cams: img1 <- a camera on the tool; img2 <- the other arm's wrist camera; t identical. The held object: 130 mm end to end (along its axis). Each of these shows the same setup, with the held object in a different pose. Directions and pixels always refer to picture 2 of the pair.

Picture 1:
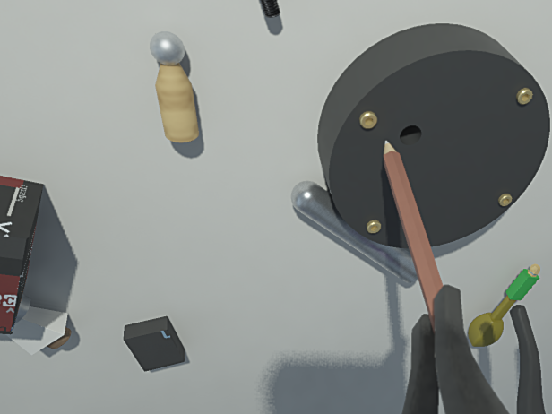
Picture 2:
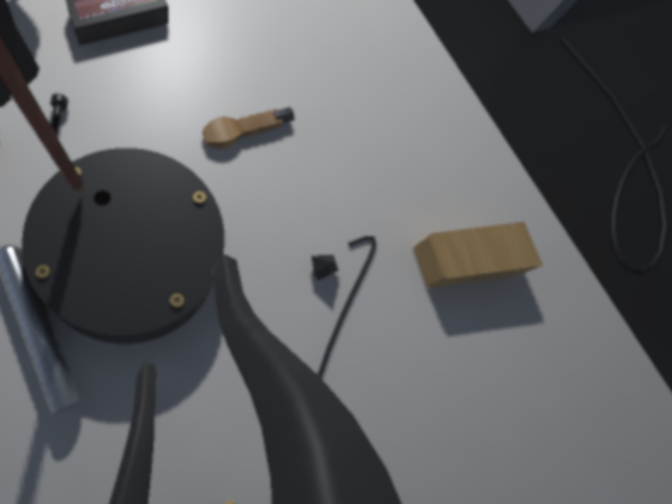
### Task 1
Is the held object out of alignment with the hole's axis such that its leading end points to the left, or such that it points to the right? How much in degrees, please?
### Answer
Right, 6°
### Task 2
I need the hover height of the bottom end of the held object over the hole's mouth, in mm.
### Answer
1.4 mm

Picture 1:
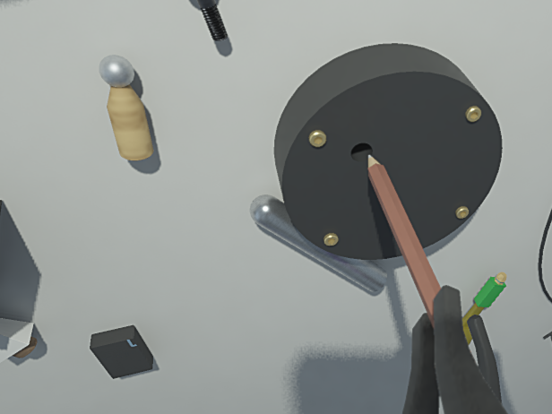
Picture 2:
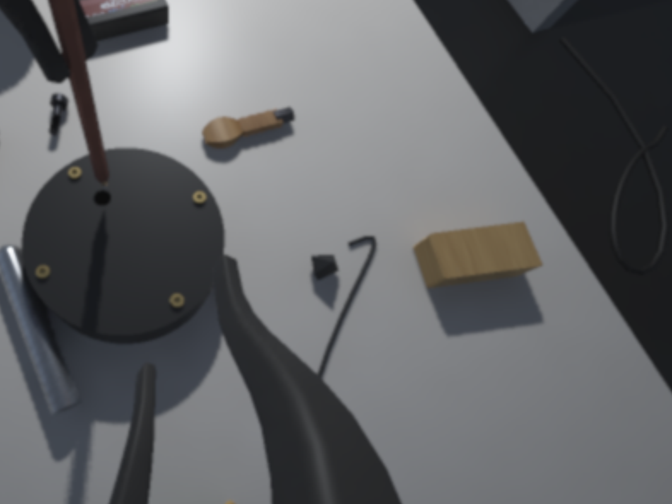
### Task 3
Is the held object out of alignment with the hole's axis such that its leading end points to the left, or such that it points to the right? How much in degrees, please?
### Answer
0°
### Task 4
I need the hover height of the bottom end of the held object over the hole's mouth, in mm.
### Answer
7.3 mm

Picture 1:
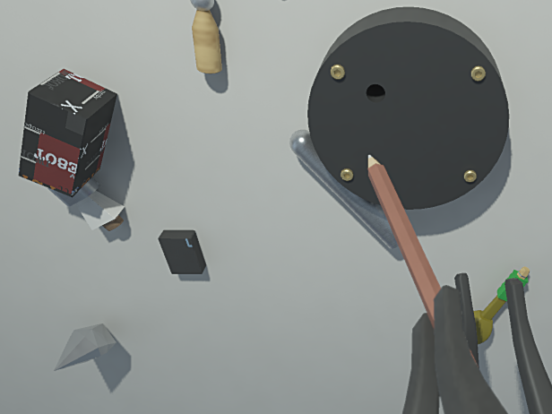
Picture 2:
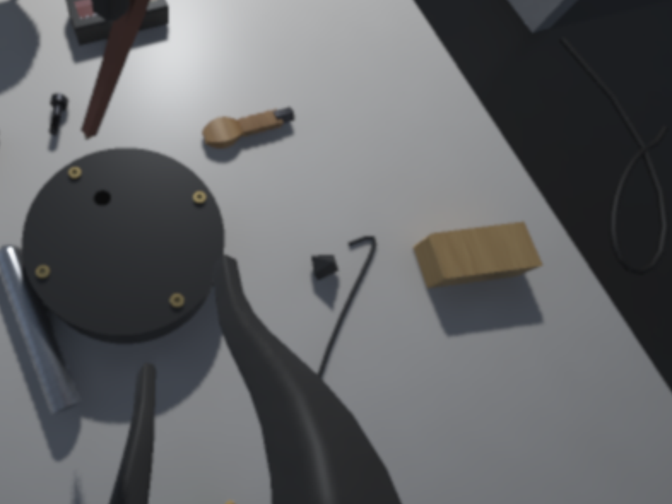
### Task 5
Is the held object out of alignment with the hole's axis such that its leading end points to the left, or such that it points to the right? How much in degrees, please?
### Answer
Left, 13°
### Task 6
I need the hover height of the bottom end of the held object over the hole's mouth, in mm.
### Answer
58.5 mm

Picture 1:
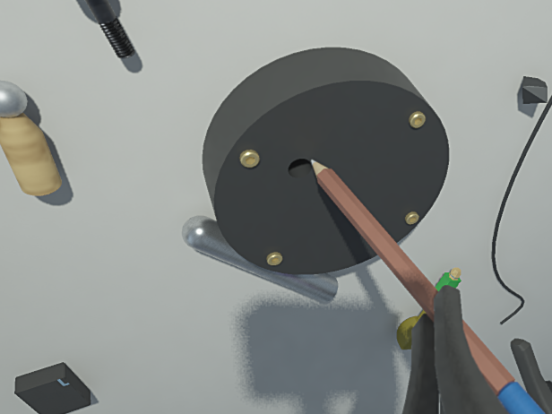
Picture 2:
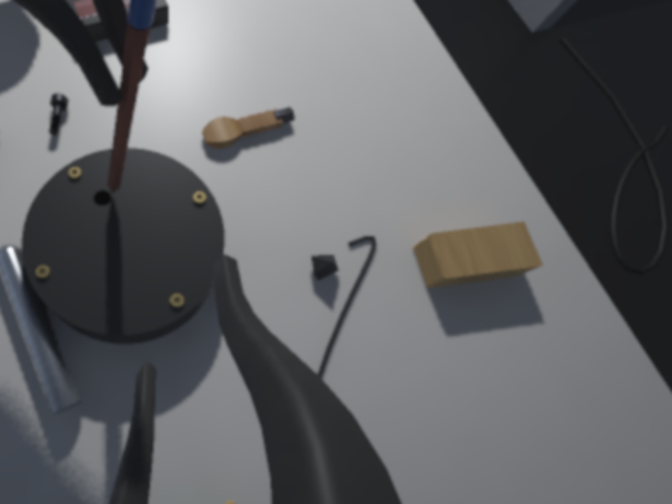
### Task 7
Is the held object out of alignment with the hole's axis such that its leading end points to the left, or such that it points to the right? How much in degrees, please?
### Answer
Left, 9°
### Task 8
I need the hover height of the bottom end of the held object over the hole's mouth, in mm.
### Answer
1.1 mm

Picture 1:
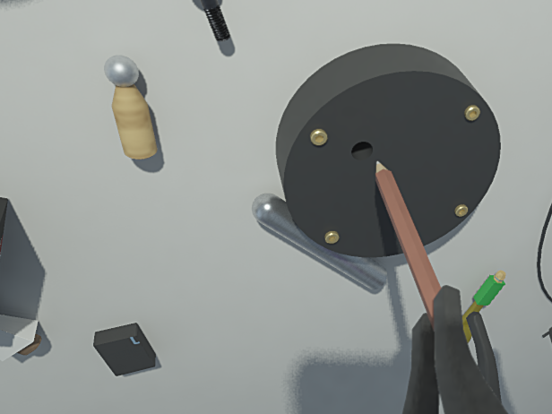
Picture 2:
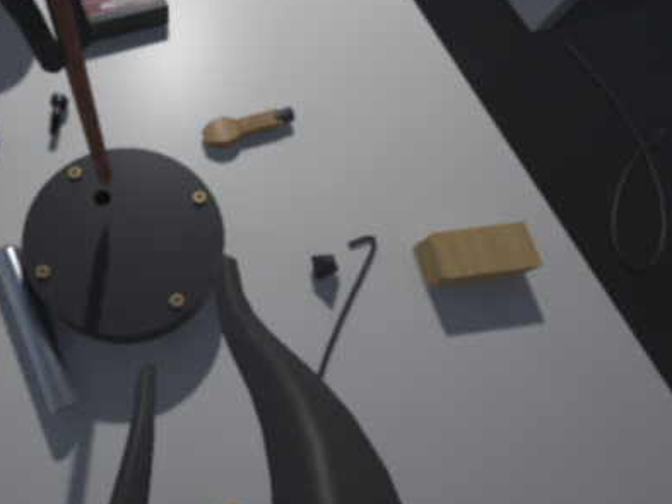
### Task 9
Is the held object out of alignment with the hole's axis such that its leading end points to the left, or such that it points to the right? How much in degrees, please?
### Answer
Right, 1°
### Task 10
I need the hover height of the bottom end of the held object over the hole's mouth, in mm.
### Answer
10.7 mm

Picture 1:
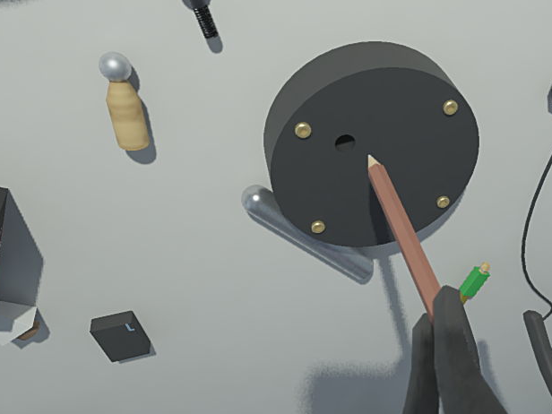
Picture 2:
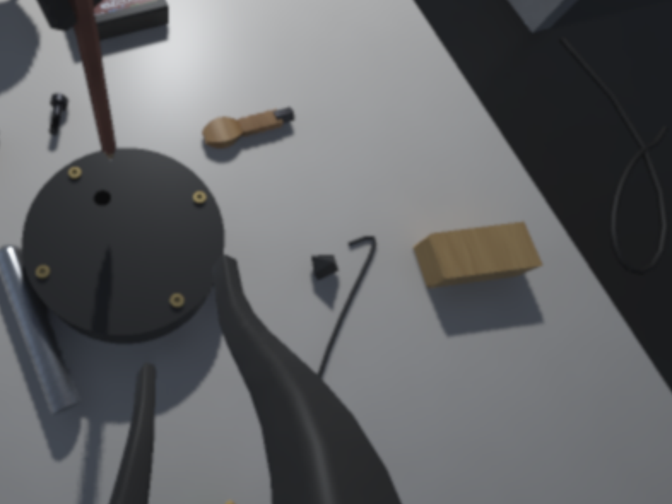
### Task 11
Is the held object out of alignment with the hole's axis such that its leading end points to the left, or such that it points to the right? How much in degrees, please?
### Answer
0°
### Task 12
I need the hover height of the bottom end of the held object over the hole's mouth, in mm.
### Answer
24.6 mm
